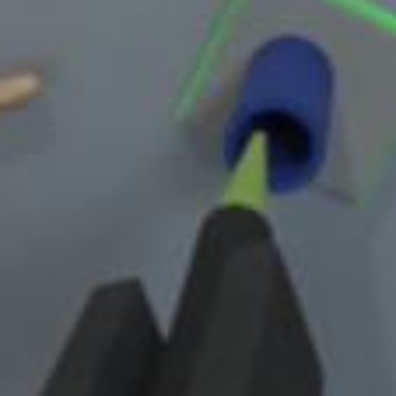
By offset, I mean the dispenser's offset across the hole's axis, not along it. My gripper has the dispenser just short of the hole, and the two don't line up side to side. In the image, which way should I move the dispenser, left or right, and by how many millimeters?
Right, 3 mm

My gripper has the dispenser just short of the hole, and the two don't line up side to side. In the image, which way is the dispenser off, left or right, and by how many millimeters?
Left, 3 mm

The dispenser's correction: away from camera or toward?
Away from the camera.

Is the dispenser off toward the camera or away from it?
toward

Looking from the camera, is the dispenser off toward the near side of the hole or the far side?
Near side
